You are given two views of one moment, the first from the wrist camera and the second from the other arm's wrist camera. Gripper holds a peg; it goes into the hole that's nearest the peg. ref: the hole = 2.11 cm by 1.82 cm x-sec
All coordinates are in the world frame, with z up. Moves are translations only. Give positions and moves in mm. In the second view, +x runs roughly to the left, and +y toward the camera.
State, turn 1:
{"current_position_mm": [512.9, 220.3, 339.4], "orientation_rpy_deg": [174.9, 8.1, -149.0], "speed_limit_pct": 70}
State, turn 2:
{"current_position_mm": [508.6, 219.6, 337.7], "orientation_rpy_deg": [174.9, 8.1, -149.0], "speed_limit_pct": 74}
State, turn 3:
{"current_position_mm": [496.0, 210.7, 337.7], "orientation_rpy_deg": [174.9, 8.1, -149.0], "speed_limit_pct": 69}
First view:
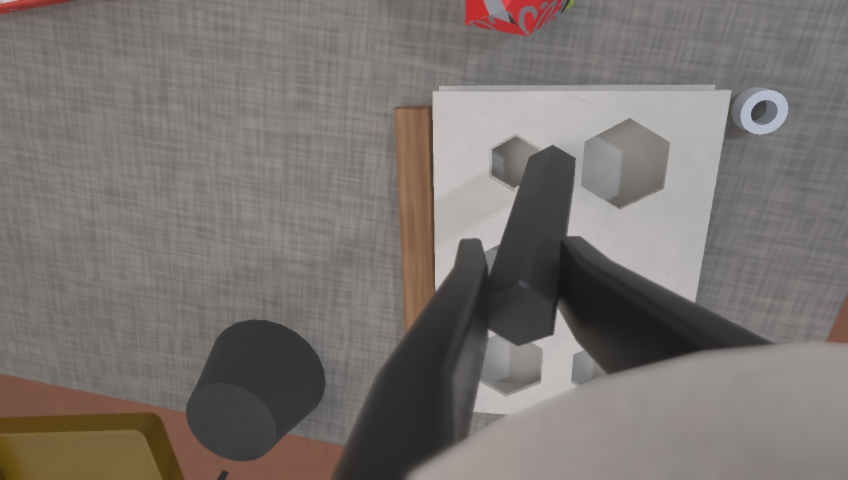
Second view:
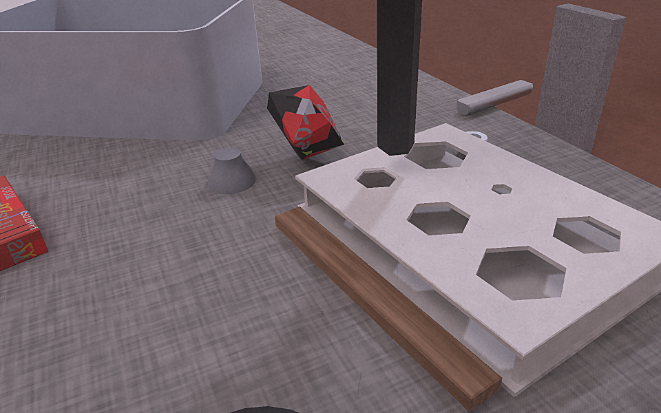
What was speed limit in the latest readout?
69%

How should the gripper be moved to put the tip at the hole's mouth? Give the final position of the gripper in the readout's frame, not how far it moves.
[507.0, 218.6, 324.4]

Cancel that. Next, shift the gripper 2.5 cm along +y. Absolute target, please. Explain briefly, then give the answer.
Now at [496.0, 210.7, 337.7]
Move by [0.0, 25.0, 0.0]
x: 496.0 + 0.0 = 496.0
y: 210.7 + 25.0 = 235.7
z: 337.7 + 0.0 = 337.7
Final answer: [496.0, 235.7, 337.7]
